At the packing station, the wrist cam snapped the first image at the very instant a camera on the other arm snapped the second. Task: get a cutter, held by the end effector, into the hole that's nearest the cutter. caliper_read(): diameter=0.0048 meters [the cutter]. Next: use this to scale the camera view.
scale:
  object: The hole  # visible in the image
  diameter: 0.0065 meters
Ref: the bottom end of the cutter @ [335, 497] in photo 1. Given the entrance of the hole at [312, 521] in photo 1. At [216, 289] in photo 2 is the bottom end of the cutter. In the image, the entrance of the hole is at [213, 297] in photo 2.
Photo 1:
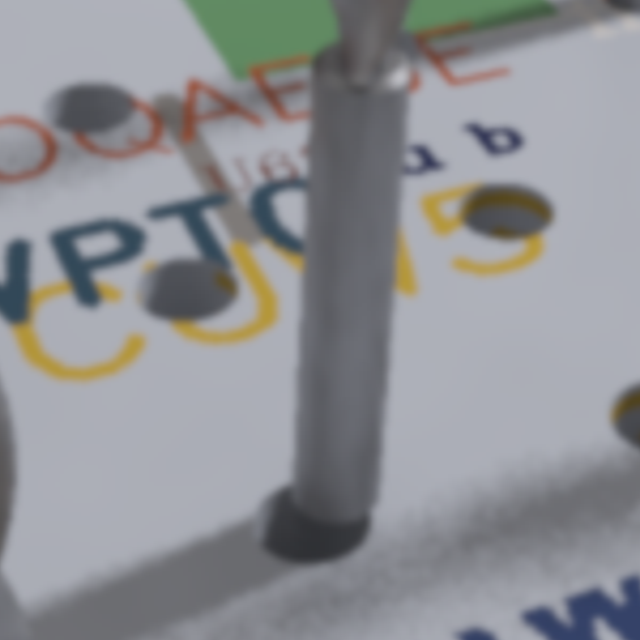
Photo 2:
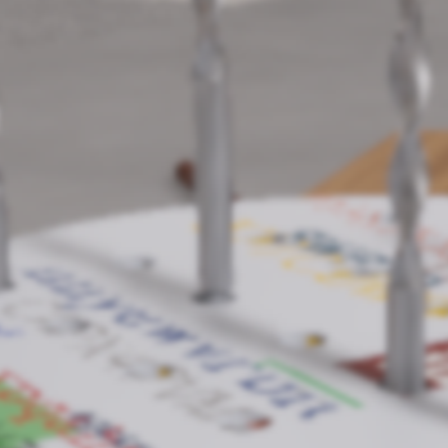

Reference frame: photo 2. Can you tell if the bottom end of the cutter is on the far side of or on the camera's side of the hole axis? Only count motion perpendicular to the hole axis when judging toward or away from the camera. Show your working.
Photo 2: leading end at [216, 289], hole at [213, 297]
Photo 1: leading end at [335, 497], hole at [312, 521]
Let g be the gap along the axis, d the offset away from photo 2's camera, and s the offset to the right in photo 2
s ≈ 0.5 mm
In photo 2 it looks 1.1 mm out along the axis: 0.96 g + 0.28 d = 1.1
In photo 1 it looks 1.3 mm across the axis (right is positive): -0.99 d + 0.17 s = 1.3
Solving: g = 1.5 mm, d = -1.2 mm
Answer: camera's side

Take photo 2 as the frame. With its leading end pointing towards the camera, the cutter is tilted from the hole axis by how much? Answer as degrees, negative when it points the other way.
-3
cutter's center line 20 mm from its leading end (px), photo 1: [353, 201]
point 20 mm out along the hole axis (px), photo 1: [310, 226]
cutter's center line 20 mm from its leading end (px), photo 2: [212, 139]
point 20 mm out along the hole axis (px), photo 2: [208, 147]
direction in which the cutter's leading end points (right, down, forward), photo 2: [0.01, 0.88, 0.48]
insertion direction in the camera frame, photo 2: [0.01, 0.90, 0.44]
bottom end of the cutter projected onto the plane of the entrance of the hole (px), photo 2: [216, 300]
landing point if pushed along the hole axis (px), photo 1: [335, 517]
